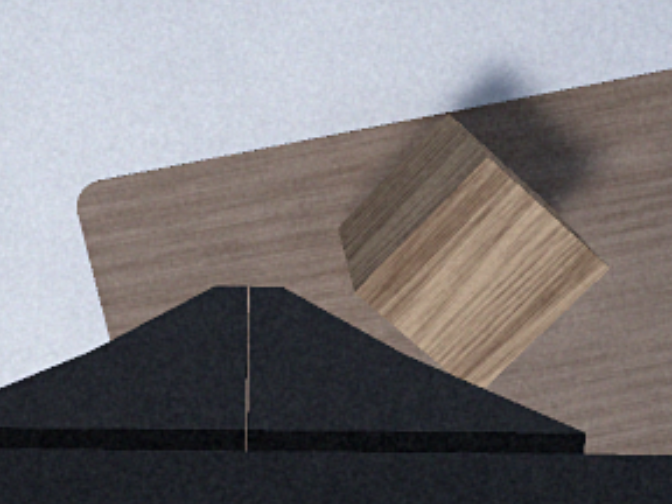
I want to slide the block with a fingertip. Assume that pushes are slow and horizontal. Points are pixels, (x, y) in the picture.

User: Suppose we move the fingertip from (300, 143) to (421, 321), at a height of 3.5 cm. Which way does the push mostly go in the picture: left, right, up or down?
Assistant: down

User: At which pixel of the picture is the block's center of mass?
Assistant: (461, 246)

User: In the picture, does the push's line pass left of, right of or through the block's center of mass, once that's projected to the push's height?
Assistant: Left of it

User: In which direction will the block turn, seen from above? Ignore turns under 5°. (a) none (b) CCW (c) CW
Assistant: b
